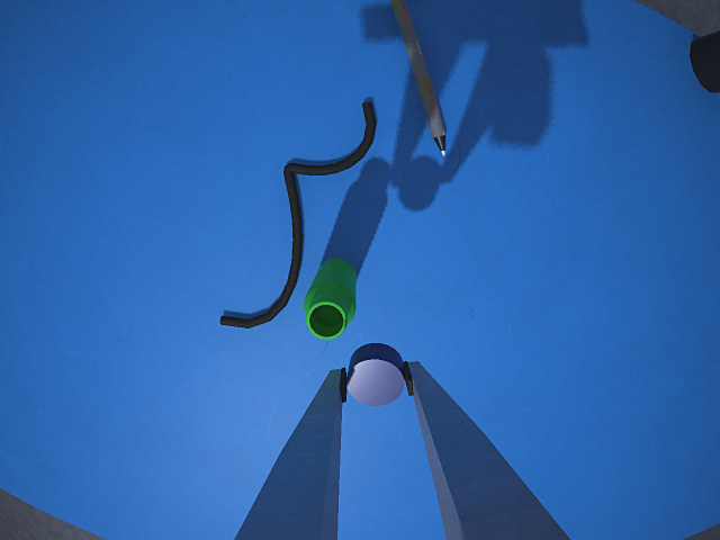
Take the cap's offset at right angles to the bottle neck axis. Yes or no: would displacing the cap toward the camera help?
Yes

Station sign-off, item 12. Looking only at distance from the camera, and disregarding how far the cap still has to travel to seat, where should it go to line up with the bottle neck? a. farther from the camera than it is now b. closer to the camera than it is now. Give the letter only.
b

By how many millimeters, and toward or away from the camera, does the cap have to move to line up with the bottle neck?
15.9 mm toward the camera.

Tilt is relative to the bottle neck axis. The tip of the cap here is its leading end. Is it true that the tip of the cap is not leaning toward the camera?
No

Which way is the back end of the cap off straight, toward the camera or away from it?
Away from the camera, by 8°.

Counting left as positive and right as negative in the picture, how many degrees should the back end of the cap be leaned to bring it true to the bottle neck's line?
-4°

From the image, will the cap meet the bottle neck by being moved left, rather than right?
Yes

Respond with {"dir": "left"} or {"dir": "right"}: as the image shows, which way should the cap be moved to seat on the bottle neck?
{"dir": "left"}
